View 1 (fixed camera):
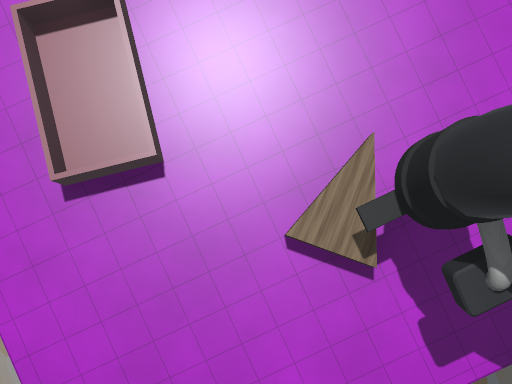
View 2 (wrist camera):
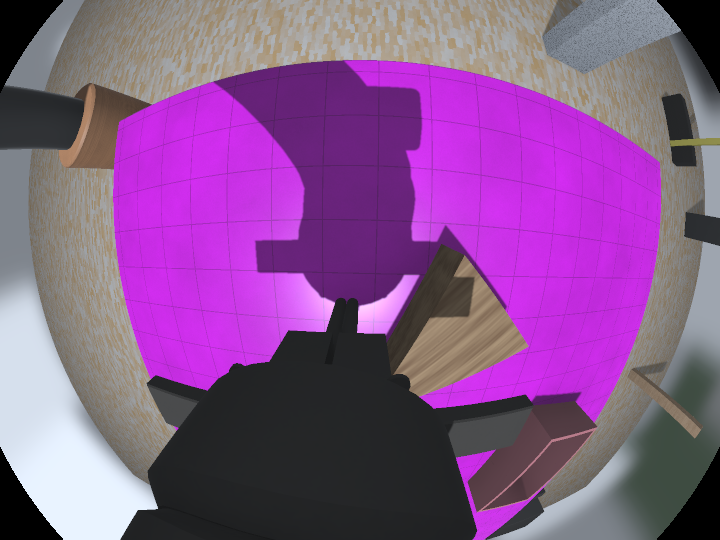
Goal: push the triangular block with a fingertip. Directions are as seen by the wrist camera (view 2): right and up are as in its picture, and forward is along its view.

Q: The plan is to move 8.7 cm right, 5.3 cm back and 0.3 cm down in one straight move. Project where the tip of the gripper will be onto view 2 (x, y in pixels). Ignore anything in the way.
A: (545, 330)

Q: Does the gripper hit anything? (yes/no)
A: yes

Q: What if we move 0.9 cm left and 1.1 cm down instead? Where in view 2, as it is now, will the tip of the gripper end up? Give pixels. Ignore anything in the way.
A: (330, 329)
